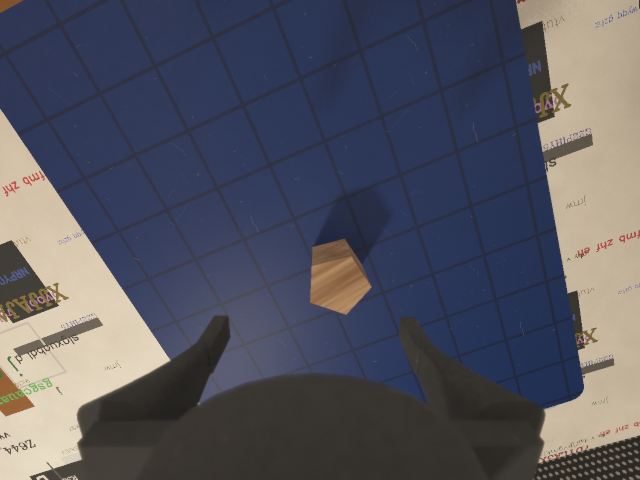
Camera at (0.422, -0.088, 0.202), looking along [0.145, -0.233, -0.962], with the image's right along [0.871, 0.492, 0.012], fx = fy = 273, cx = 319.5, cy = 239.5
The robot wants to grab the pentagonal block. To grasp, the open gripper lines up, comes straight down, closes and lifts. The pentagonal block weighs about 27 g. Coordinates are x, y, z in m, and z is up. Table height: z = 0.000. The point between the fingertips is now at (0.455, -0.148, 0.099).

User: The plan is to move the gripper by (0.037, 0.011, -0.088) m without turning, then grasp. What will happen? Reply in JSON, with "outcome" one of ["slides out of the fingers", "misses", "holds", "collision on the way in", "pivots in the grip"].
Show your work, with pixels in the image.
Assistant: Open fingertips: (317, 268) and (413, 269)
Their height above the table: 0.011 m
Way in: a finger hits the pentagonal block at (316, 277).
Answer: {"outcome": "collision on the way in"}

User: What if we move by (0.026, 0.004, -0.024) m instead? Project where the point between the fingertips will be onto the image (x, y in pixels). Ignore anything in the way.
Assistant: (362, 316)

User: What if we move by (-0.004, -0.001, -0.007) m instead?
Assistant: (306, 316)

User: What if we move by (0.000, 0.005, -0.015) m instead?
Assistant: (319, 301)
